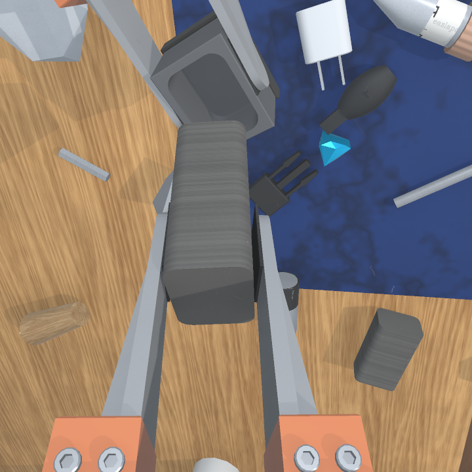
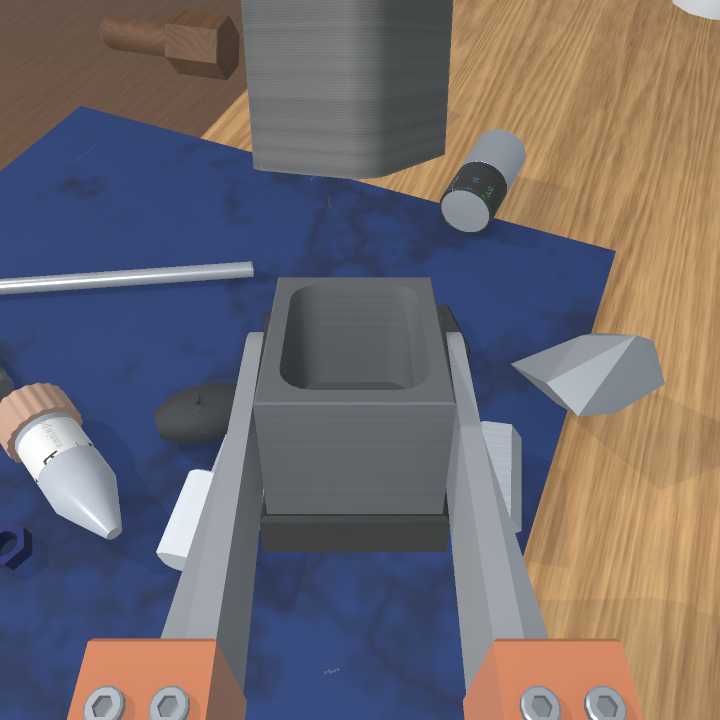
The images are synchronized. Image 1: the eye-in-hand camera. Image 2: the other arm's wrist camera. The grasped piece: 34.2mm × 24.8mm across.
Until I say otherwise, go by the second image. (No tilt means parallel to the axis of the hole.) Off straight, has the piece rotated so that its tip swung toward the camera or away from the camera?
Toward the camera

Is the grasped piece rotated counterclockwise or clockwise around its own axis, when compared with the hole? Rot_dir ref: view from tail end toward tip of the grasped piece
clockwise

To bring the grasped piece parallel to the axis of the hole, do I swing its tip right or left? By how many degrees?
left, 0.4°

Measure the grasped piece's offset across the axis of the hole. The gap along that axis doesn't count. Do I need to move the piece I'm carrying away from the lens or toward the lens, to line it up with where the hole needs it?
I need to move it toward the lens.

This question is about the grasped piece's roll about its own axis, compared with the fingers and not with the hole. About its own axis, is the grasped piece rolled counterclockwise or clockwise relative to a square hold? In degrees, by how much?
counterclockwise, 5.8°

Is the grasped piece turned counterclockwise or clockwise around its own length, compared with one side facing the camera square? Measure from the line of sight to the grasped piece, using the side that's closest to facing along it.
clockwise

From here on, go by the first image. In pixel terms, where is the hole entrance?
[213, 103]

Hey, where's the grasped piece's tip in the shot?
[214, 158]

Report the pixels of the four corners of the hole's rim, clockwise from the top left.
[161, 81], [217, 47], [263, 123], [210, 149]

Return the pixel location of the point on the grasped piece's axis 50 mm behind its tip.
[212, 266]

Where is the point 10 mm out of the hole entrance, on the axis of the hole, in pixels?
[210, 114]

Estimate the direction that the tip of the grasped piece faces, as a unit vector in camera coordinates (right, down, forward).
[-0.01, -0.79, 0.61]

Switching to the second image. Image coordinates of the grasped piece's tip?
[354, 159]

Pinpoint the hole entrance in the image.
[354, 330]

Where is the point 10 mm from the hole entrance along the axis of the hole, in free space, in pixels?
[354, 288]

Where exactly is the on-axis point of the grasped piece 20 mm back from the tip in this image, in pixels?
[353, 36]

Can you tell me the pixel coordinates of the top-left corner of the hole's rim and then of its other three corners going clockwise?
[292, 284], [417, 284], [433, 389], [275, 389]

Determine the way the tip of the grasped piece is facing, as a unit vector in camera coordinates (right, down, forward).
[0.01, 0.90, 0.44]

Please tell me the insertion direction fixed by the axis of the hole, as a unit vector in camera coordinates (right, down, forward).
[0.00, 0.80, 0.60]

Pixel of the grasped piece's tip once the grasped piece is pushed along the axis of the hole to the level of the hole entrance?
[354, 310]

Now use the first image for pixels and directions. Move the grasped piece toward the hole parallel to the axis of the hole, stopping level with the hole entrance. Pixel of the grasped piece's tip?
[223, 117]

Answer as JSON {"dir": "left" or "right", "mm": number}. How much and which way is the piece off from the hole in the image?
{"dir": "right", "mm": 5.6}

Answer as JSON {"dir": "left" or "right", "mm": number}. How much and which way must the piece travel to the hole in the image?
{"dir": "left", "mm": 5.6}
